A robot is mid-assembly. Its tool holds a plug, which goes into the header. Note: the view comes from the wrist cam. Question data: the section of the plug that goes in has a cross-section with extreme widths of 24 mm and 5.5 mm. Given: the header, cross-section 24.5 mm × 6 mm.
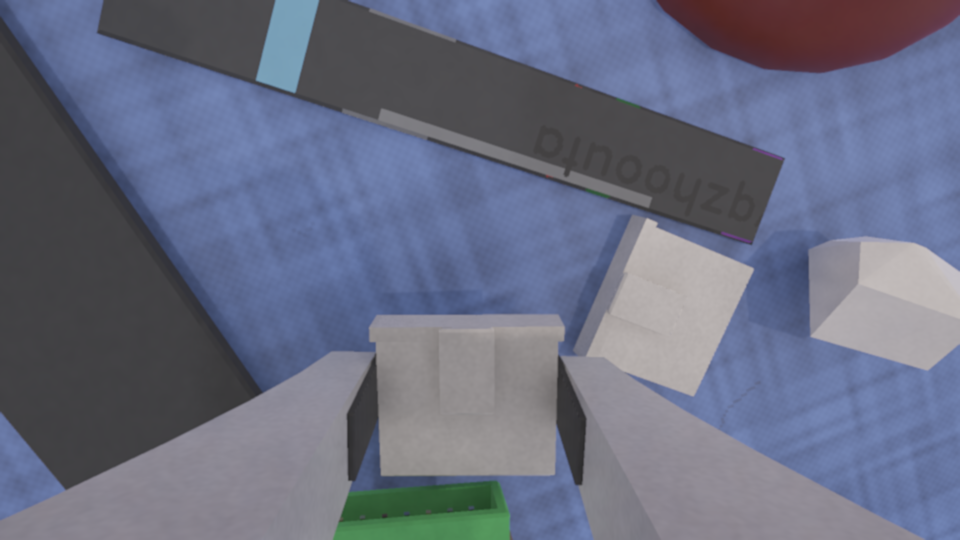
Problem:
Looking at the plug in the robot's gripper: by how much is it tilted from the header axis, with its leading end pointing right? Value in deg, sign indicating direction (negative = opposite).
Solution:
0
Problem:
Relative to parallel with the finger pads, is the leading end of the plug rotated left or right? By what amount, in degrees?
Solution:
2 deg right
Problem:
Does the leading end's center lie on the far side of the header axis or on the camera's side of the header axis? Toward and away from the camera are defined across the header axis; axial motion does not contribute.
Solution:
far side
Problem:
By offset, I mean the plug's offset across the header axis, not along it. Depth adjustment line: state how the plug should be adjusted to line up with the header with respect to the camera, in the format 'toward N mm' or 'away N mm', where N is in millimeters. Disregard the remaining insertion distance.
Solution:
toward 3.0 mm
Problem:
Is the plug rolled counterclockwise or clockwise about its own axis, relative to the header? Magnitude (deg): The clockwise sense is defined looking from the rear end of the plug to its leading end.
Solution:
8 deg clockwise
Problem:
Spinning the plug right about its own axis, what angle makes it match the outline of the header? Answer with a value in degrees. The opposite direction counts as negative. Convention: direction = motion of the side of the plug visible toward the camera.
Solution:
8
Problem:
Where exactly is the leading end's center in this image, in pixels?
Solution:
(468,466)
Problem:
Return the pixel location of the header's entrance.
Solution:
(406,503)
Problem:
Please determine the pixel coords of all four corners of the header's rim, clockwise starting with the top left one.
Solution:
(317,498), (490,484), (497,508), (311,524)
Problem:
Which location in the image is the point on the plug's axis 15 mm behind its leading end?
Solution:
(467,366)
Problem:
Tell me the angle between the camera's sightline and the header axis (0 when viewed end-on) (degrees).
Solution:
58
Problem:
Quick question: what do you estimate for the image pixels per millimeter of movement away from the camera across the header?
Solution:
4.2
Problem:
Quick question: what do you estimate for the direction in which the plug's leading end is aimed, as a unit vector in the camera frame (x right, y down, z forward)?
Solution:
[0.00, 0.98, 0.20]
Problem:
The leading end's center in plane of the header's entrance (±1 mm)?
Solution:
no
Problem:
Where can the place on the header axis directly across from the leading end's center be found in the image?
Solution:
(405,480)
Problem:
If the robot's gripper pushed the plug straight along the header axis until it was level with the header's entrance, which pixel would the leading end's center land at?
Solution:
(468,488)
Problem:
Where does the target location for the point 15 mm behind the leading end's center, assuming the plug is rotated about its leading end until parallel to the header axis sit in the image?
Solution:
(467,366)
